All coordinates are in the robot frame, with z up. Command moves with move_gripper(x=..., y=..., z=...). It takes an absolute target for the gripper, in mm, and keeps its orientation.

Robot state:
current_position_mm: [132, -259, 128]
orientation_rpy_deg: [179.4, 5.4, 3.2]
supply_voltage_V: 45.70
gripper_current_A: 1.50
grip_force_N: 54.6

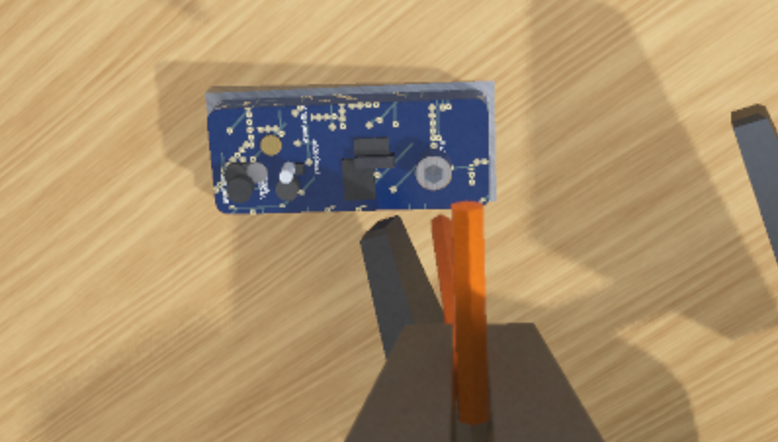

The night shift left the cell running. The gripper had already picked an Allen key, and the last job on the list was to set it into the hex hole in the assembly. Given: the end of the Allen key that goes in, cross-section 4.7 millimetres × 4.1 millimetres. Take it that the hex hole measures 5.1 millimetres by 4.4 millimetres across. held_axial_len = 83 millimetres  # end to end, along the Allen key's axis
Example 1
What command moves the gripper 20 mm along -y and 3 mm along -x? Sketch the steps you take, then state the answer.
Now at [132, -259, 128]
Move by [-3, -20, 0]
x: 132 - 3 = 129
y: -259 - 20 = -279
z: 128 + 0 = 128
=> move_gripper(x=129, y=-279, z=128)
